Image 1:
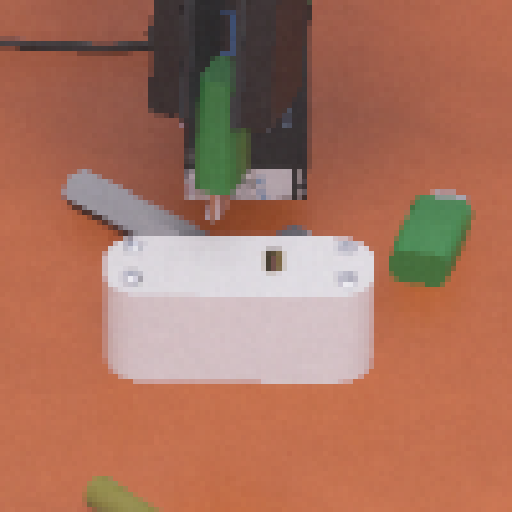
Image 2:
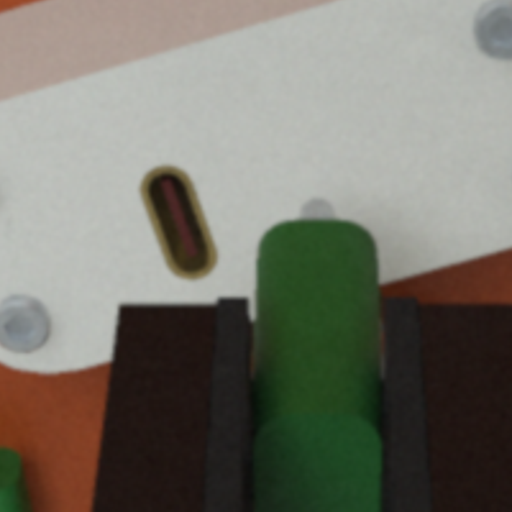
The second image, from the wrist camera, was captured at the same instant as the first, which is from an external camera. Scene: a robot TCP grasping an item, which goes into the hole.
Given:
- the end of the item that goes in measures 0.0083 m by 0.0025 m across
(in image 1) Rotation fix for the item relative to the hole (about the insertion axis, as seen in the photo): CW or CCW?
CCW
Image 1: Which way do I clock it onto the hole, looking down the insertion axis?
Counterclockwise
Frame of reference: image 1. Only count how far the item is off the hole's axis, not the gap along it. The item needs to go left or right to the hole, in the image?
Right
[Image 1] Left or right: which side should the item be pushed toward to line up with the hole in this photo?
right
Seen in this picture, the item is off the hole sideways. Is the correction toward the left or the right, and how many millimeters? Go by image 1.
Toward the right, 10.8 mm
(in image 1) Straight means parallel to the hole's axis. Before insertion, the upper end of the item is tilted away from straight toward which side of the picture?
Right
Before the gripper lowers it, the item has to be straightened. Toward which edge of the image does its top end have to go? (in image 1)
Left
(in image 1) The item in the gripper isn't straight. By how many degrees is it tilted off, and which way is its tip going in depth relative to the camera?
3.1°, tip toward the camera
